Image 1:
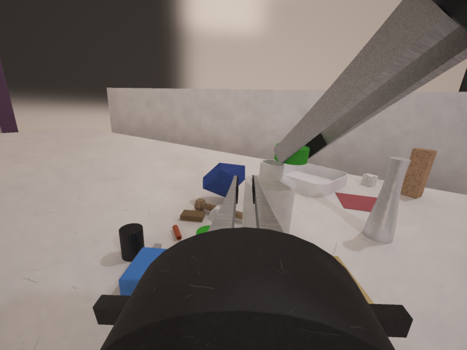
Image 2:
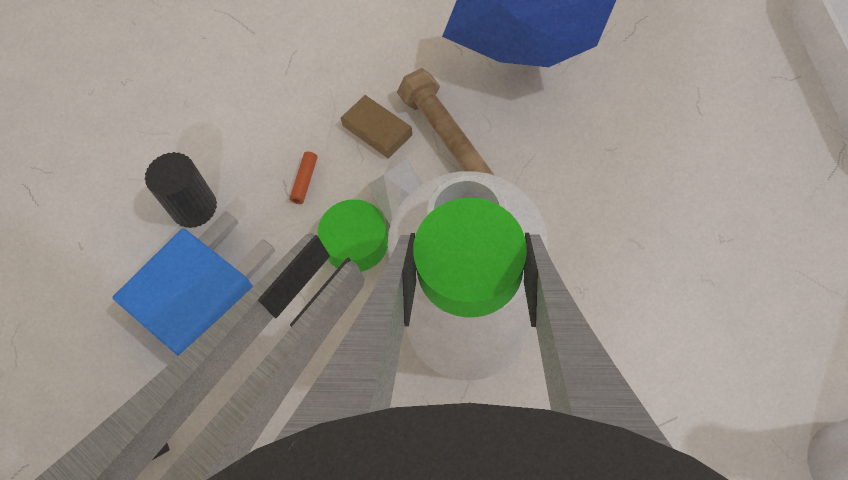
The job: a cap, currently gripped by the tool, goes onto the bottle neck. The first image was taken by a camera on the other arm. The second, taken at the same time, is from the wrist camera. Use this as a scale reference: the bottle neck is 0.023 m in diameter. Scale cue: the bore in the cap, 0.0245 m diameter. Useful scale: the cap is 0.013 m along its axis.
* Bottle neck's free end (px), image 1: [272, 162]
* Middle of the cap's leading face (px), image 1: [290, 160]
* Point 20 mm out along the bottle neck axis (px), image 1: [274, 141]
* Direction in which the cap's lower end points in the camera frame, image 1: [-0.07, 0.94, 0.34]
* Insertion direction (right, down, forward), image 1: [-0.05, 0.95, 0.31]
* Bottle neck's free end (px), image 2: [466, 209]
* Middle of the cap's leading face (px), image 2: [469, 266]
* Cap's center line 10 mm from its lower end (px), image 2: [469, 252]
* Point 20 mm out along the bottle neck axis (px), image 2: [466, 173]
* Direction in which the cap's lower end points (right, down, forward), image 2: [0.06, 0.40, 0.92]
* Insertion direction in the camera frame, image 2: [0.06, 0.44, 0.90]
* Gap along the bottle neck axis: 6.3 mm
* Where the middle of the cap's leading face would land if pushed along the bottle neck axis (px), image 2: [469, 276]
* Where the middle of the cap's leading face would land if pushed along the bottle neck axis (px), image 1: [289, 167]

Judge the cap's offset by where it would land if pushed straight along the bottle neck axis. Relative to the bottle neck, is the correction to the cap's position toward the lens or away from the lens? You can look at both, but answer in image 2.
Away from the lens

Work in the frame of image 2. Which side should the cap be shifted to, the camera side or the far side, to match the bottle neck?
The far side, 20.7 mm.

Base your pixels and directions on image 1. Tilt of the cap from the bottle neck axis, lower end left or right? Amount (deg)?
Left, 2°
